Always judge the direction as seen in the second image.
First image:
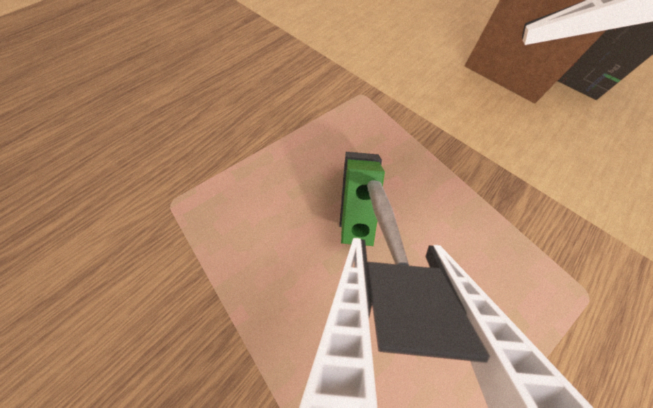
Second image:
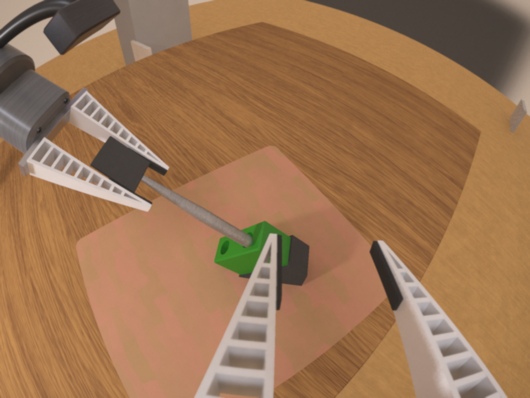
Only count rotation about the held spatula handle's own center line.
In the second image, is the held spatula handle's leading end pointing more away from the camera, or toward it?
Away
